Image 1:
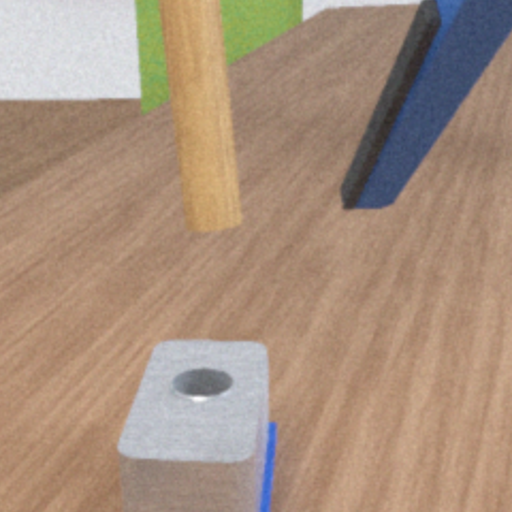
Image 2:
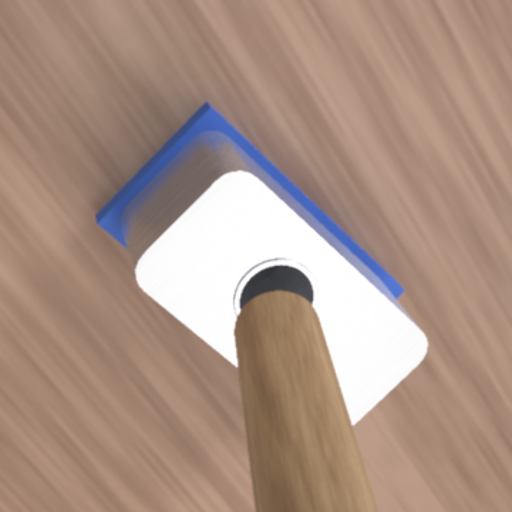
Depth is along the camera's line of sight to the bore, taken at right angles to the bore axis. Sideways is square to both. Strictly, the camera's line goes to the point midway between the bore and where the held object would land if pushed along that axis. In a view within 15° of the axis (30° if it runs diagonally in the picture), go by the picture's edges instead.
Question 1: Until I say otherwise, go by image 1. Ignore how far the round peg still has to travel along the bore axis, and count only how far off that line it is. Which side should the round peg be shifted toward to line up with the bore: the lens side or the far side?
the lens side

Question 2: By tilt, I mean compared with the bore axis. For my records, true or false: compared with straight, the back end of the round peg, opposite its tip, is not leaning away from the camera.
False

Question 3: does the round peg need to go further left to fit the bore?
yes

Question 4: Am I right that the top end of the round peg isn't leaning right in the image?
Yes

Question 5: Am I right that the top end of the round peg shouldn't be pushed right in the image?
No

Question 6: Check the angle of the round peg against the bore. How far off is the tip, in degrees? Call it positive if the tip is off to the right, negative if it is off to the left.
+4°
